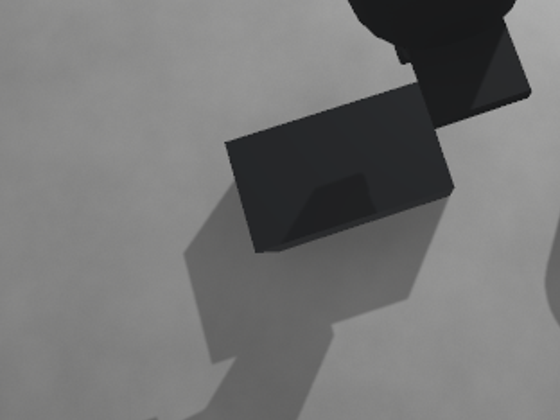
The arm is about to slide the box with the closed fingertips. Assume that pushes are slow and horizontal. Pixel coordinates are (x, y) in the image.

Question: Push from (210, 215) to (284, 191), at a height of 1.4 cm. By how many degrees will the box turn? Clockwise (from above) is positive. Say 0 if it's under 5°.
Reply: 0

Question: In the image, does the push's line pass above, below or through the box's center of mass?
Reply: Through it

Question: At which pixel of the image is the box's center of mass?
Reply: (344, 170)
